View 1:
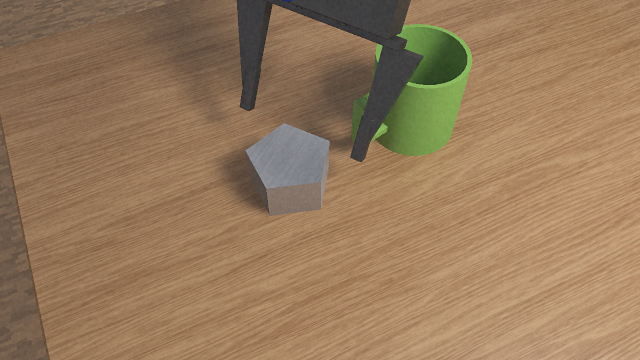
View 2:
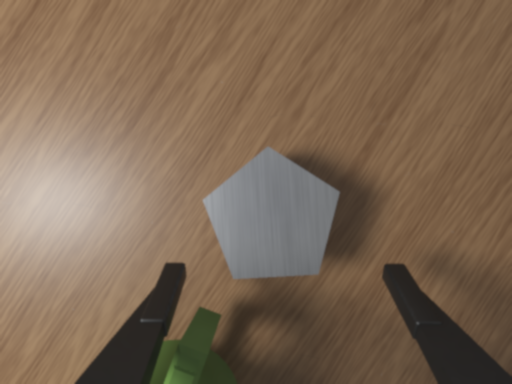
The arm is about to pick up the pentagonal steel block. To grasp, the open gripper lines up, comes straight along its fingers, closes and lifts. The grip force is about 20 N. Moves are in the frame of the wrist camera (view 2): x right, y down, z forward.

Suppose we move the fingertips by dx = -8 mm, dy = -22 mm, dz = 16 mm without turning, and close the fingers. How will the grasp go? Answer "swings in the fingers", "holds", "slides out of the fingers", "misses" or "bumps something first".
holds
